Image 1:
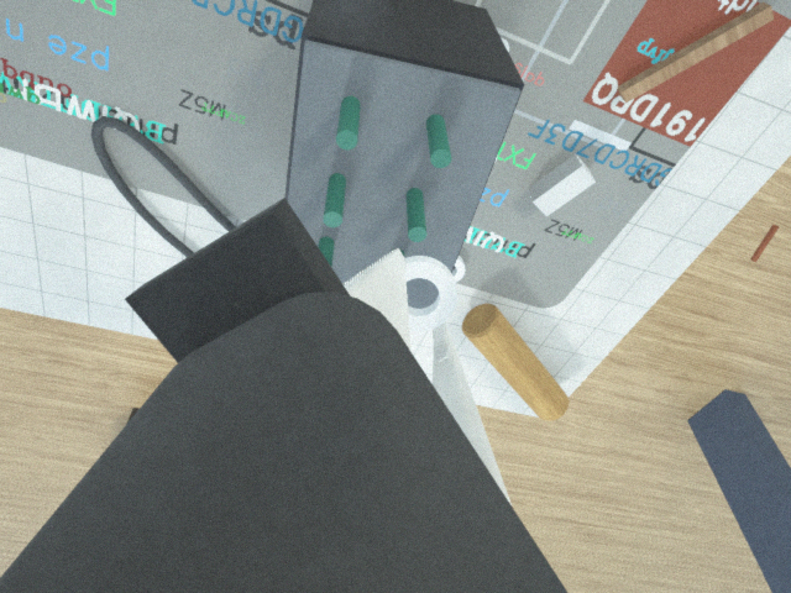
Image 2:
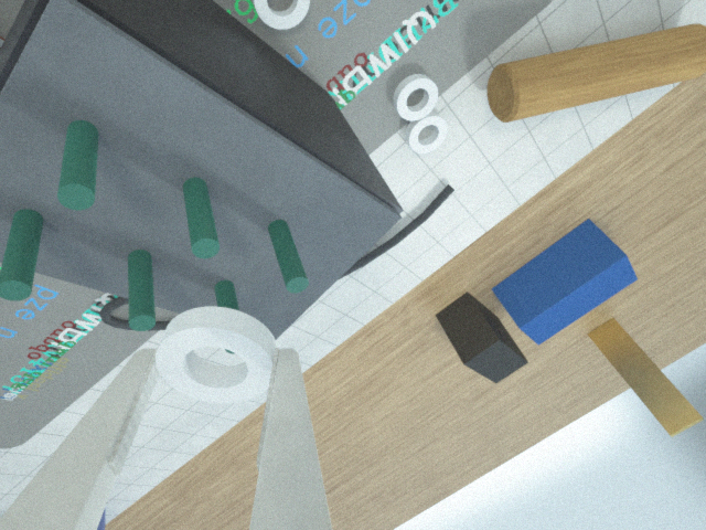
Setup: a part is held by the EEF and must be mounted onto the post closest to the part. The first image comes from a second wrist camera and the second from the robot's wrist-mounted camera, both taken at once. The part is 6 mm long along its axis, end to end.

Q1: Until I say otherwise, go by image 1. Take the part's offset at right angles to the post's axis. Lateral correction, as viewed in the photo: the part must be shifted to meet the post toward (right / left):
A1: Right

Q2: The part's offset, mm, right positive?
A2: -0.9 mm

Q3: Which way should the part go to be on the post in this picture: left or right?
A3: right

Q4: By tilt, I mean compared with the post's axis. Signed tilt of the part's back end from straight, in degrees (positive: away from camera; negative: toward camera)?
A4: -20.0°
